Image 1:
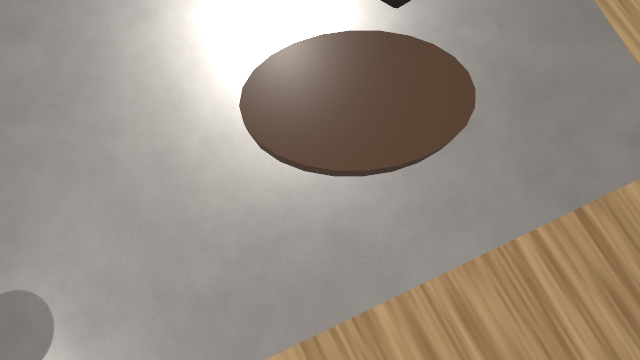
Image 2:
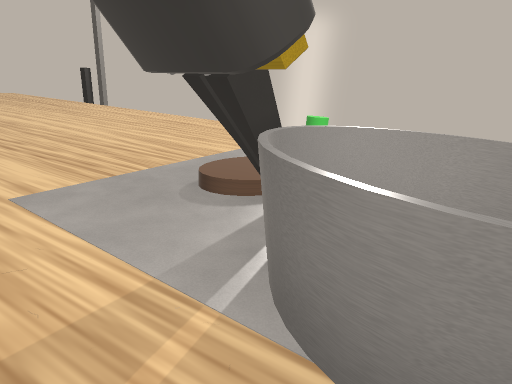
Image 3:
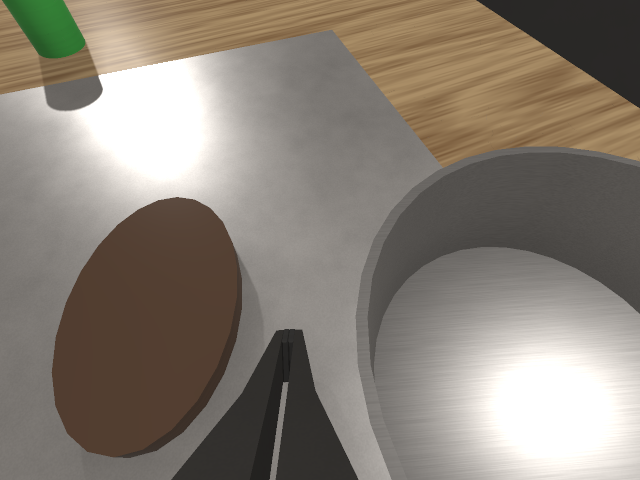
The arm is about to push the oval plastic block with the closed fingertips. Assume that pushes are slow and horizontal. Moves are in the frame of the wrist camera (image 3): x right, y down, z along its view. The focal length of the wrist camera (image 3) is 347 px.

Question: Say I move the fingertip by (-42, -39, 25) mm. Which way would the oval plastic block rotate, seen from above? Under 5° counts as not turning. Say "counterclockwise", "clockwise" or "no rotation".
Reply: counterclockwise
